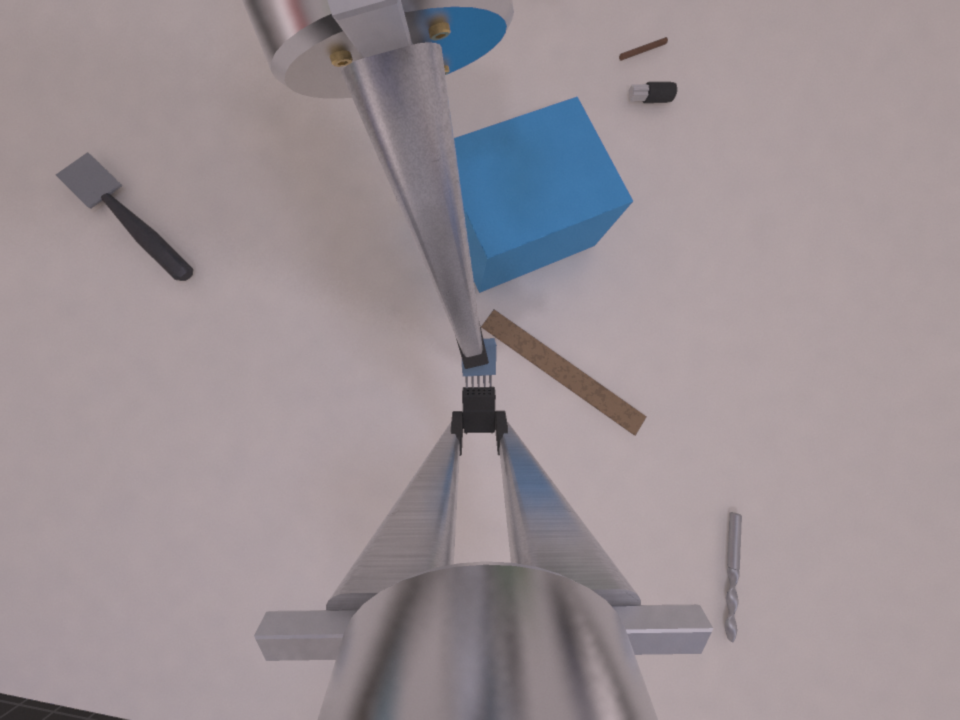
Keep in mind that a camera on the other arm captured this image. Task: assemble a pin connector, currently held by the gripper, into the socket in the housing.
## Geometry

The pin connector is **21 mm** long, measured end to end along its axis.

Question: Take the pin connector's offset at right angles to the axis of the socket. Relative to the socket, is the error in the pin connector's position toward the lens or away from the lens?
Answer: Toward the lens
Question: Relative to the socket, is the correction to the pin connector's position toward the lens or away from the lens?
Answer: Away from the lens
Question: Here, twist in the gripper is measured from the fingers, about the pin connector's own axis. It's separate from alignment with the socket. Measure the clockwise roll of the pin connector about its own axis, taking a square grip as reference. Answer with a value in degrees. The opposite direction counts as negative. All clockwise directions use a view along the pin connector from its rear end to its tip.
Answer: -1
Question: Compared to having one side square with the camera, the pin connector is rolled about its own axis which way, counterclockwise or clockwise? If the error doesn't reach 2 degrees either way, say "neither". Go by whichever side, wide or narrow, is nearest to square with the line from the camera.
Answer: Counterclockwise
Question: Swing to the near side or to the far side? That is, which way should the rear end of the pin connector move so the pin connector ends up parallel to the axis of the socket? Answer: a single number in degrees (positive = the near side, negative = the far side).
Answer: +3
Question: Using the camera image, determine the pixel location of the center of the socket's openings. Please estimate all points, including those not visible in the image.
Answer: (478, 391)
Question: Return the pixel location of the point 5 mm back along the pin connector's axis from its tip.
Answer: (478, 375)
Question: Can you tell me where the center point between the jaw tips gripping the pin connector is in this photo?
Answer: (475, 357)
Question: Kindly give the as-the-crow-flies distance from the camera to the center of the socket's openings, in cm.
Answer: 15.9 cm
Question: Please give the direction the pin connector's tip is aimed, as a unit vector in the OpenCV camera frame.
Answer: [0.00, 0.88, 0.48]
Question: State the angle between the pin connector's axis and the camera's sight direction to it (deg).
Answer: 57 degrees
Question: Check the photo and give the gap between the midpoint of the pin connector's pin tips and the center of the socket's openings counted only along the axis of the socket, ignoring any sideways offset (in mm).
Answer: 10.5 mm
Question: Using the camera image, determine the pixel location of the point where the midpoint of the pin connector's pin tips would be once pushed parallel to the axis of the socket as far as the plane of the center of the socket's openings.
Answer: (478, 404)
